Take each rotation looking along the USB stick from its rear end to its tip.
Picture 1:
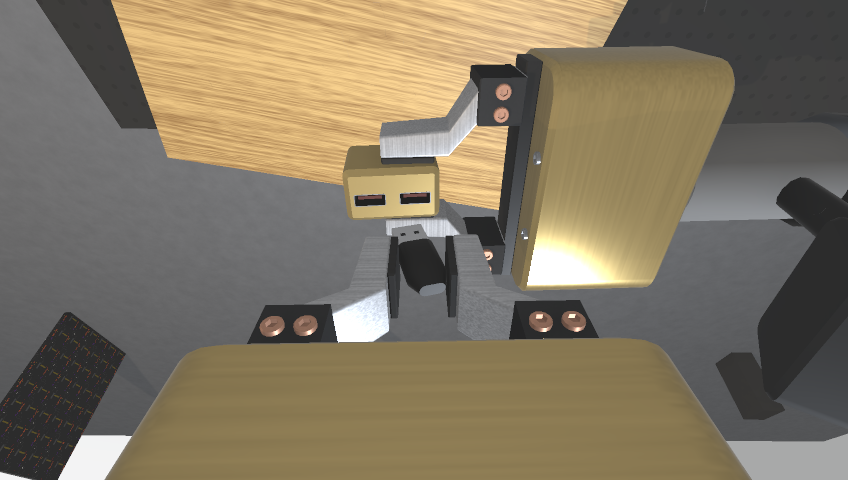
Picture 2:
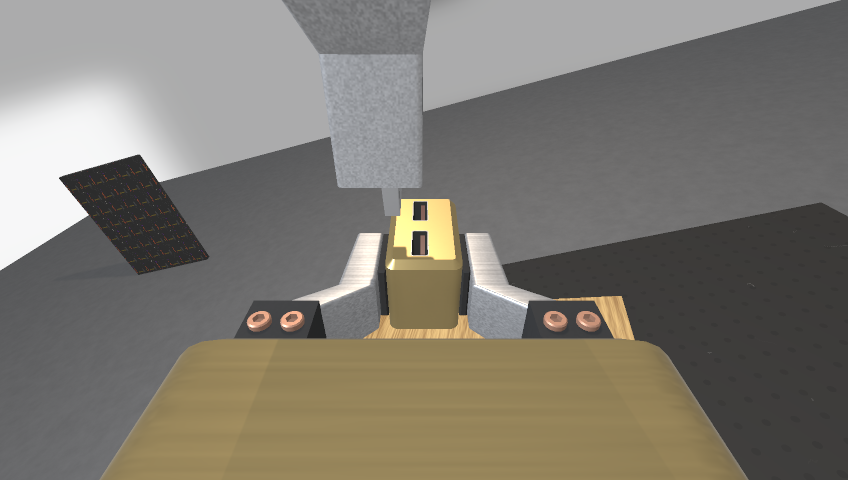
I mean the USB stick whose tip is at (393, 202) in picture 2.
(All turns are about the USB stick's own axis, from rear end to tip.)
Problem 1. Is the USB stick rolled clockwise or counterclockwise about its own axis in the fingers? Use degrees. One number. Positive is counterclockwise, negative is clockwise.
0
